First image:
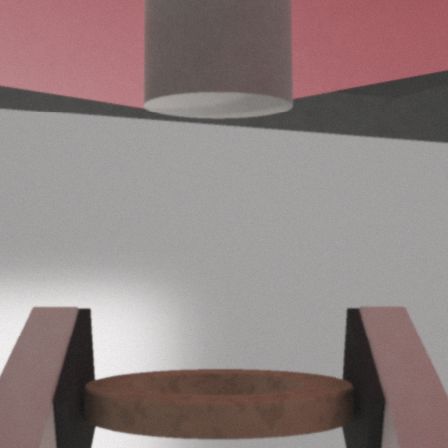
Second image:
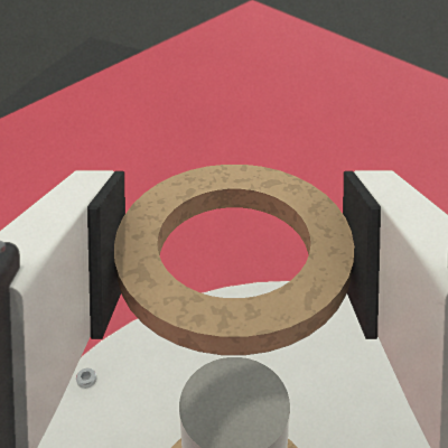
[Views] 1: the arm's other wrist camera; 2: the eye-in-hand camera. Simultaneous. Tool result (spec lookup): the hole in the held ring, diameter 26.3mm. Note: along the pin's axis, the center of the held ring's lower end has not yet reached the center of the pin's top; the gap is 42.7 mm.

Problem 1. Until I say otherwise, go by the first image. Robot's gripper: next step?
It's lined up and straight, so guide it straight on.
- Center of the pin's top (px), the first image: (218, 106)
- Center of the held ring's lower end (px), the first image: (218, 383)
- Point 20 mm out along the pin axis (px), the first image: (218, 234)
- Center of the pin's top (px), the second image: (234, 403)
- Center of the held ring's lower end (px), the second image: (234, 258)
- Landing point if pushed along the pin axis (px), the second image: (234, 403)
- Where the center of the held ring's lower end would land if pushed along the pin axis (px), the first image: (218, 106)
